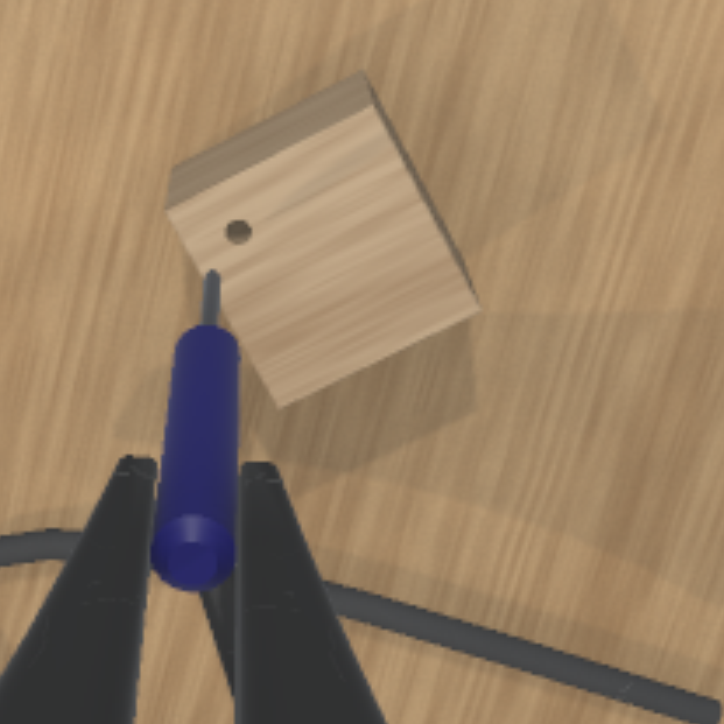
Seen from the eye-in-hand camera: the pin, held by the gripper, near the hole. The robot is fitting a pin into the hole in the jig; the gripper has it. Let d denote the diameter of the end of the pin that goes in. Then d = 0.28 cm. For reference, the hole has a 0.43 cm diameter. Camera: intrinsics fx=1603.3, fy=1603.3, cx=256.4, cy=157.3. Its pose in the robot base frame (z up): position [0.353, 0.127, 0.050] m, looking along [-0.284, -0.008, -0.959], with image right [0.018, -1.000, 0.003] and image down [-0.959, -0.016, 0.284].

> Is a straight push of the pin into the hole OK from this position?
No. Move the pin 4 mm right and 4 mm to the near side. Then slide it straight in.
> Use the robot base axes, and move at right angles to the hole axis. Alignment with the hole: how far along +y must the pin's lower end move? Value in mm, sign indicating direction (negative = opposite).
-4
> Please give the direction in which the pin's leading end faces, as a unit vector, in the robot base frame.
[0.00, 0.00, -1.00]
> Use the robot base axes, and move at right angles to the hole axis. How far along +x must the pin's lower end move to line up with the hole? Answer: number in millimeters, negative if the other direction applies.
4
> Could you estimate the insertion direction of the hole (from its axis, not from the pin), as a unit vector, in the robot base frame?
[0.00, 0.00, -1.00]
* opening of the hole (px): (238, 232)
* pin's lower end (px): (213, 269)
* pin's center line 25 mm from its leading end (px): (208, 329)
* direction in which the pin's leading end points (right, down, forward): [0.00, -0.28, 0.96]
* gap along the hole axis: 6 mm
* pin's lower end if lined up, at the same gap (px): (238, 244)
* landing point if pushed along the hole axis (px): (214, 256)
